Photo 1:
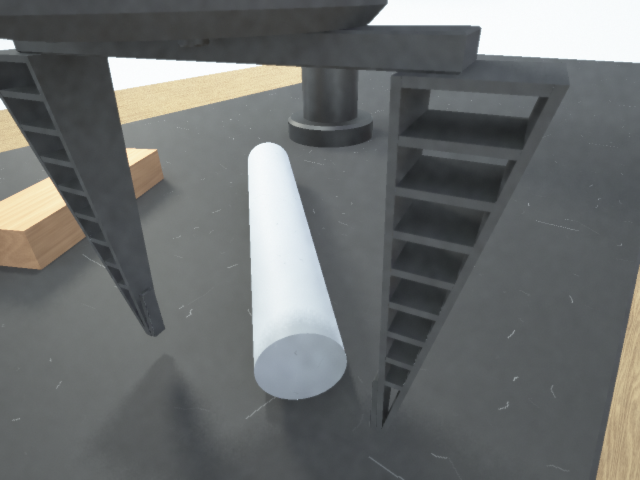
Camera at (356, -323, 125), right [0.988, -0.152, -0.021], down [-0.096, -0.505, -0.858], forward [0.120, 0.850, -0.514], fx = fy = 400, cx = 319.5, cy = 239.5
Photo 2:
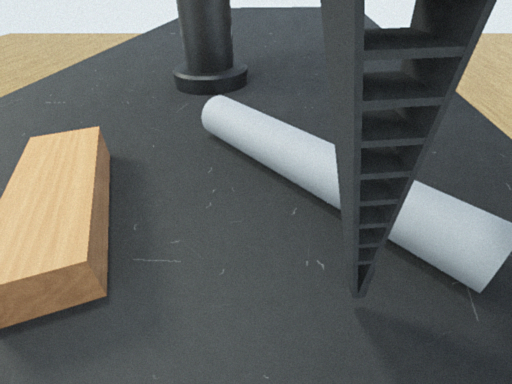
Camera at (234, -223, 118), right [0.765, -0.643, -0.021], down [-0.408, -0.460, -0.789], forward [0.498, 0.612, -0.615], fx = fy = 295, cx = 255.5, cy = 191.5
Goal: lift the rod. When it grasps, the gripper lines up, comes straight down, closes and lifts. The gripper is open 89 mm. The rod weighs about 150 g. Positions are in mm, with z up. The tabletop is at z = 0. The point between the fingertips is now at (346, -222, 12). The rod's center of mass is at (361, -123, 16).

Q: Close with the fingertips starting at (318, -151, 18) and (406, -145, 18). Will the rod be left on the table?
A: No
